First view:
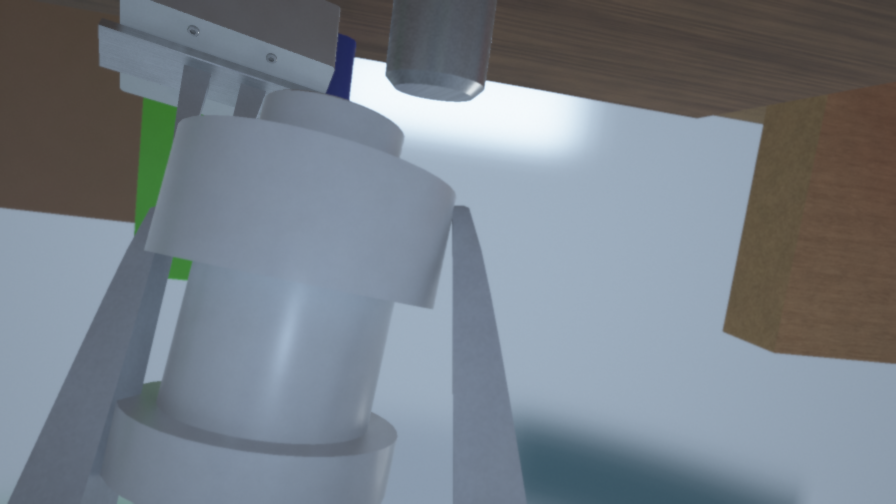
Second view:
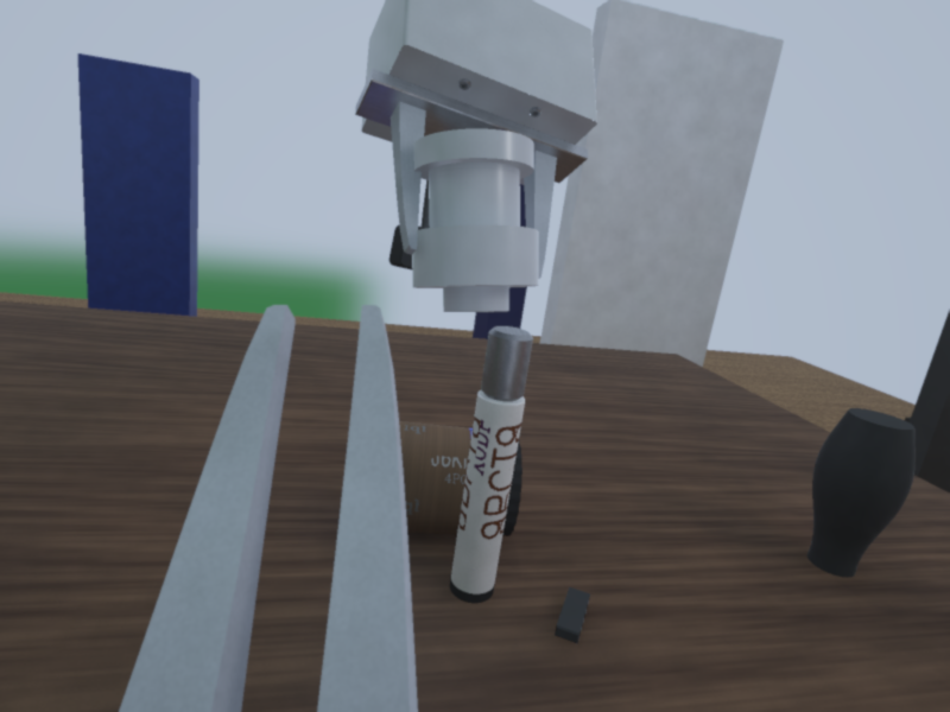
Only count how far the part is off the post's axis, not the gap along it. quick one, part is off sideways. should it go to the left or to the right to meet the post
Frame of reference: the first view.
to the right
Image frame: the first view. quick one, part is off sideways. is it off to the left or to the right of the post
to the left
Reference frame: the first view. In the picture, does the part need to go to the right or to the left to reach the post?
It needs to go to the right.
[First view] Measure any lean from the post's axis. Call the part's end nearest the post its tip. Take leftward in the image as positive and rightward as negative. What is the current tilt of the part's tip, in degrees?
-6°
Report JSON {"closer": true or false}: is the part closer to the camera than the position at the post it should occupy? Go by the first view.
{"closer": false}
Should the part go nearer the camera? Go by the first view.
Yes
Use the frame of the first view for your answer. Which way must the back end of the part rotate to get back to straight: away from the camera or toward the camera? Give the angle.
Away from the camera, 12°
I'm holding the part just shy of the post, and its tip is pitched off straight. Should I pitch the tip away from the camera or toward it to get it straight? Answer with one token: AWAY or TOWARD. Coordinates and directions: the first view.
TOWARD
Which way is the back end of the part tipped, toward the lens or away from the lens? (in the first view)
Toward the lens
